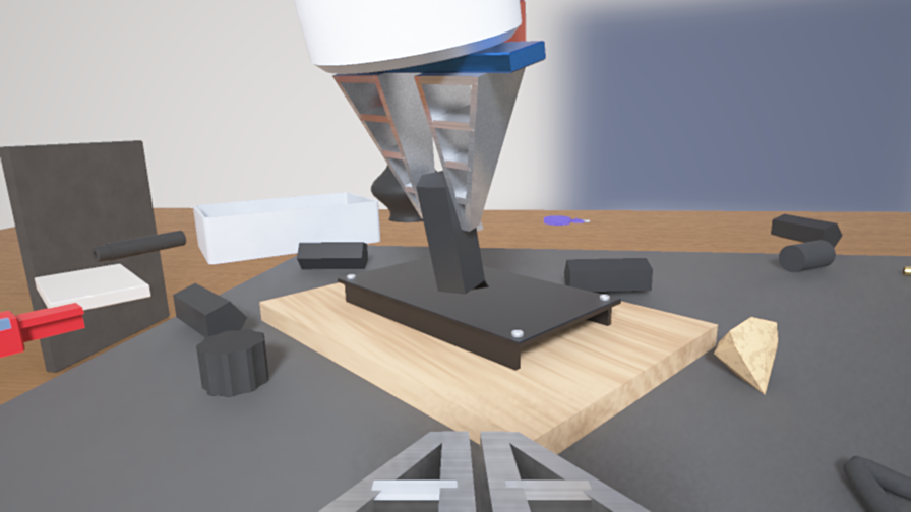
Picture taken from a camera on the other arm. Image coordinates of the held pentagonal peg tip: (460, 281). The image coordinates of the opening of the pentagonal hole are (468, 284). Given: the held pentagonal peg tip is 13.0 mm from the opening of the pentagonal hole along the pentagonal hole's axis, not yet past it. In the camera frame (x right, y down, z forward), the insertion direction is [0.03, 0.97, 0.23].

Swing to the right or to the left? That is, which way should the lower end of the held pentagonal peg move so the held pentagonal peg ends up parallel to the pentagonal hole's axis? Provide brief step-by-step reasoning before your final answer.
Lower end at (460, 281)
30 mm back along its center line: (448, 221)
If it were straight, that would be at (458, 215)
The difference has a component of 9.6 px to the left
At about 2.33 px/mm, that's 9.6 / 2.33 = 4.1 mm
Its upper end leans asin(4.1 / 30) = 8° that way, so its lower end points to the right
So: Left

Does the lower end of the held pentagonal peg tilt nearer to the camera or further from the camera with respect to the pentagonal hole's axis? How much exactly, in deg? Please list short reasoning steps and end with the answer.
If it were straight, the held pentagonal peg would be seen about 74° from end-on
It's seen about 59° from end-on
Its upper end leans 74 - 59 = 15° nearer to the camera, so its lower end points further from the camera
So: 15° further

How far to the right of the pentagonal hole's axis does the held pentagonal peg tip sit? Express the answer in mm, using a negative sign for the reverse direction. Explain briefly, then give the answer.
Lower end at (460, 281), pentagonal hole at (468, 284)
Gap along the axis ≈ 13.0 mm
Pushed straight in, it lands at (460, 309)
Its miss has a component of 8.0 px to the left
Scale that way ≈ 2.05 px/mm
Offset = 8.0 / 2.05 = 3.9 mm
So: -3.9

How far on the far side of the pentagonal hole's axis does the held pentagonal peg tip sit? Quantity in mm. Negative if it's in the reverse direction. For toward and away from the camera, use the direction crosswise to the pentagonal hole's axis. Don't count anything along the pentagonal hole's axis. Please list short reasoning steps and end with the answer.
Lower end at (460, 281), pentagonal hole at (468, 284)
Gap along the axis ≈ 13.0 mm
Pushed straight in, it lands at (460, 309)
Its miss has a component of 25.0 px nearer to the camera
Scale that way ≈ 0.63 px/mm
Offset = 25.0 / 0.63 = 39.7 mm
So: -39.7

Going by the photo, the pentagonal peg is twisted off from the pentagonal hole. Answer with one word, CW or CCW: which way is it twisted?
CCW

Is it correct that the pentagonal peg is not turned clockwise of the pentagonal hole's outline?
Yes
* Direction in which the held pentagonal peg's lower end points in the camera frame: [0.17, 0.87, 0.46]
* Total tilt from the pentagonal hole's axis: 17°
